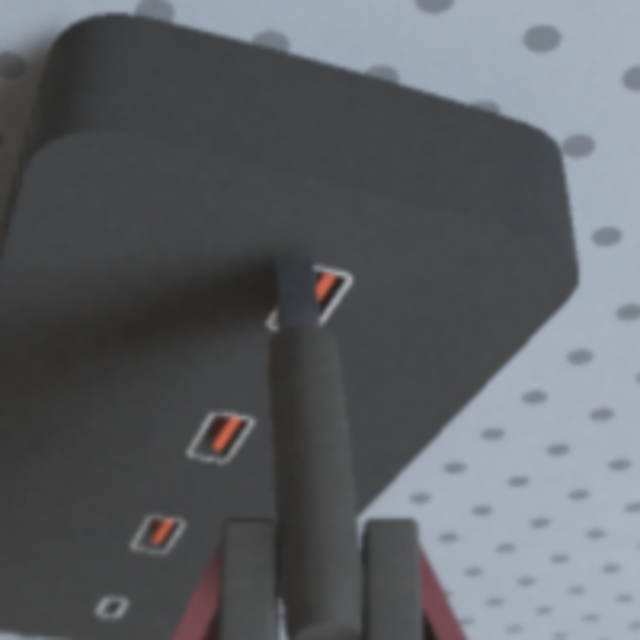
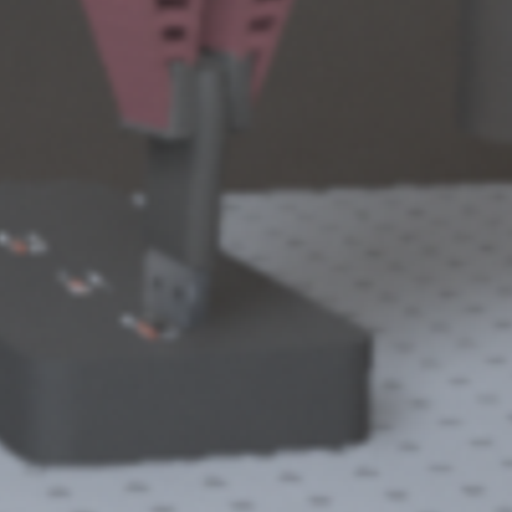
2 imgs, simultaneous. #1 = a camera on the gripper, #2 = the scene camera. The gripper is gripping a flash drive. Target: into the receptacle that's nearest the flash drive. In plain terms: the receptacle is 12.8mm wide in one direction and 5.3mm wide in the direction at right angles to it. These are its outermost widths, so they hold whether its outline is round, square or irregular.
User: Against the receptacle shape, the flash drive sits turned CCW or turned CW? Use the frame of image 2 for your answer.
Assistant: CCW

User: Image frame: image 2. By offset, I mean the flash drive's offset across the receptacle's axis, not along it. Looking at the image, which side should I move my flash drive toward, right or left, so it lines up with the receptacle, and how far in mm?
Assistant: Left, 4.0 mm

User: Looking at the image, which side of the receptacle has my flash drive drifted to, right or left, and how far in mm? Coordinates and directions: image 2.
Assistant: Right, 4.0 mm

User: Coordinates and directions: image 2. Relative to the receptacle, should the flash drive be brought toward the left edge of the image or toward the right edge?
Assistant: It should be brought toward the left edge.

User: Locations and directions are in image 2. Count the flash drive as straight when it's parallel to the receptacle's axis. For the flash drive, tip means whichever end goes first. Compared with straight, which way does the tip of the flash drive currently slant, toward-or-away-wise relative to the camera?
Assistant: Away from the camera

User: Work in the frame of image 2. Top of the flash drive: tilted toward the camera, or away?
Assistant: Toward

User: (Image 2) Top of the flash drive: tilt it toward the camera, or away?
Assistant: Away

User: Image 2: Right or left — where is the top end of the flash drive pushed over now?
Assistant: It is pushed over to the right.

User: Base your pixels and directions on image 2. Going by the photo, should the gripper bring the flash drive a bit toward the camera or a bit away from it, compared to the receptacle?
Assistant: A bit away from the camera, 2.3 mm.

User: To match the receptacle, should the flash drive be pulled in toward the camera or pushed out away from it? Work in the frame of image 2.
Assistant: Pushed out

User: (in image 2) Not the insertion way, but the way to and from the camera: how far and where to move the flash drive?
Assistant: 2.3 mm farther from the camera
